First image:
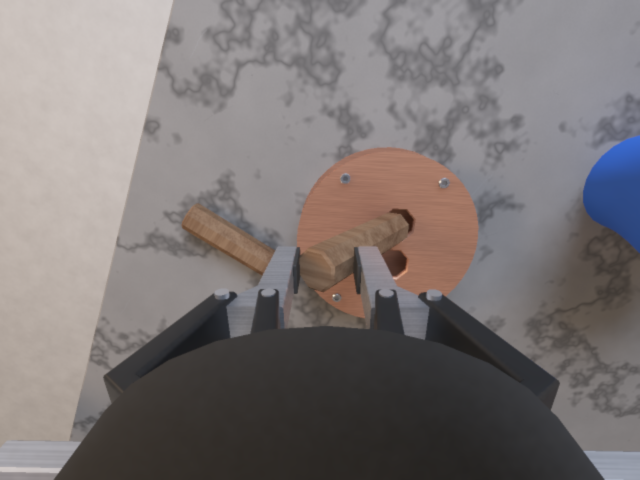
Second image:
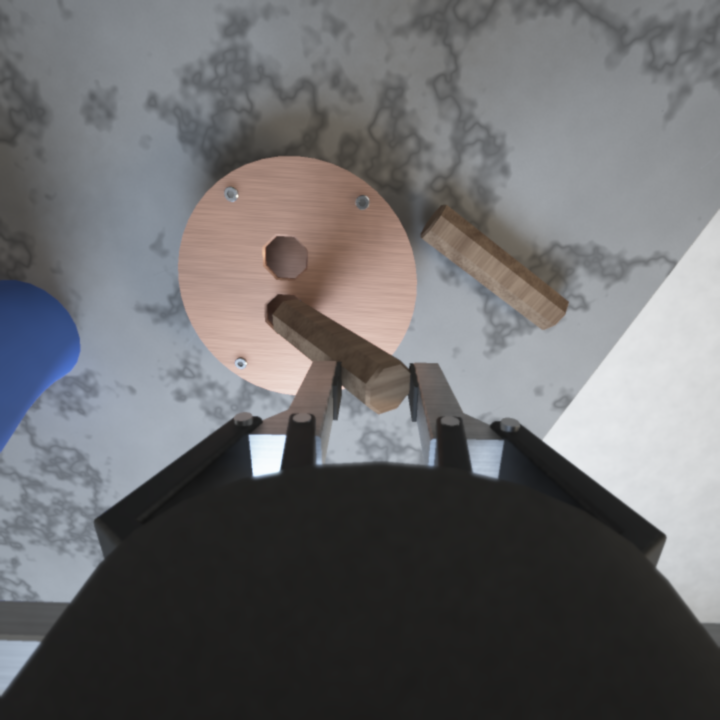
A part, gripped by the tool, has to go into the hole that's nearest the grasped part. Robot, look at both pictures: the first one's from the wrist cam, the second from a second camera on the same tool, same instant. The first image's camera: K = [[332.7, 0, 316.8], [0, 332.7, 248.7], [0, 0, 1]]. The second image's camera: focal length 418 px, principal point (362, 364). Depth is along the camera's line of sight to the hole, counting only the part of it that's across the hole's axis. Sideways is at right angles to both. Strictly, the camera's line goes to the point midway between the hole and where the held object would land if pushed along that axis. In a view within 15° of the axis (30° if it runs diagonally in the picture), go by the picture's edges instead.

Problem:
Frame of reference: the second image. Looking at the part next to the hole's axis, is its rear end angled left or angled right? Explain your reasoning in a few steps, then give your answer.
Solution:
Tip at (290, 318)
50 mm back along its center line: (341, 354)
If it were straight, that would be at (266, 354)
The difference has a component of 70.8 px right
At about 2.52 px/mm, that's 70.8 / 2.52 = 28.1 mm
Its rear end leans asin(28.1 / 50) = 34° that way, so its tip points left
Final answer: right
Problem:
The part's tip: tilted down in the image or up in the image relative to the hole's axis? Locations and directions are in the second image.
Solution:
up
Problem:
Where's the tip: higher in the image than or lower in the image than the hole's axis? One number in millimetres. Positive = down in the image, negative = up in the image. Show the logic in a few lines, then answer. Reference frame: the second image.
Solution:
Tip at (290, 318), hole at (285, 314)
Gap along the axis ≈ 6.6 mm
Pushed straight in, it lands at (293, 315)
Its miss has a component of 0.7 px down in the image
Scale that way ≈ 1.91 px/mm
Offset = 0.7 / 1.91 = 0.4 mm
Final answer: +0.4
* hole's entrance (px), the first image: (397, 225)
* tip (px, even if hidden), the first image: (393, 228)
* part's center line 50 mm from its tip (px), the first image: (354, 249)
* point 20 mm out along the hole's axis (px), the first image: (404, 235)
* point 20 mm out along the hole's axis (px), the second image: (277, 325)
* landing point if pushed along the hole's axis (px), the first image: (392, 224)
